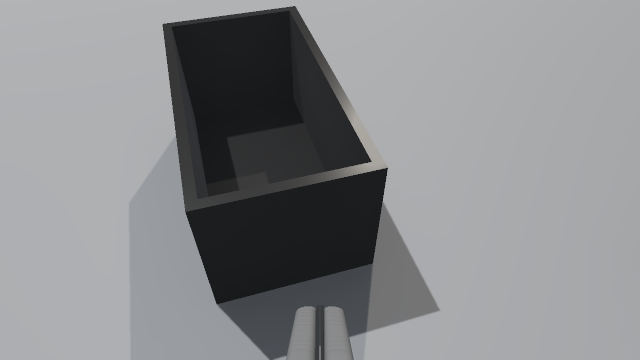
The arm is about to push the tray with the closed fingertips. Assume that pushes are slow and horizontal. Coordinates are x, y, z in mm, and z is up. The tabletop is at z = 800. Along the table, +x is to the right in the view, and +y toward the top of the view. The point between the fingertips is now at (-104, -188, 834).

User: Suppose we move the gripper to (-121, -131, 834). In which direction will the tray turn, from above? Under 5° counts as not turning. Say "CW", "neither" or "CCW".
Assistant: neither

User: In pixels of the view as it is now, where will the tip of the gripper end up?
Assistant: (276, 175)
